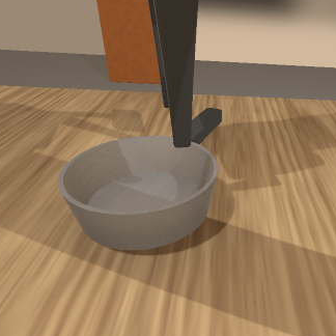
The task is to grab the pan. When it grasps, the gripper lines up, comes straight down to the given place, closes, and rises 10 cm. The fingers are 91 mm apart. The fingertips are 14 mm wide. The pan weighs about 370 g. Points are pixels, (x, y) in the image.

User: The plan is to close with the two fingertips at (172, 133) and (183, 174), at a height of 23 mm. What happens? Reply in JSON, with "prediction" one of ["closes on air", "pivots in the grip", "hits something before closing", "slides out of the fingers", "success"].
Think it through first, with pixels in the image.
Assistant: Way in: clear.
The fingers overlap it by 17 mm from their tips.
Width at the pads: 29 mm
Once gripped, the pads press on it about 15° from head-on.
Weight: about 370 g
Center of mass: (151, 186), 56 mm horizontally from the middle of where it's gripped
That's more twist than the pads can resist.
Answer: {"prediction": "pivots in the grip"}
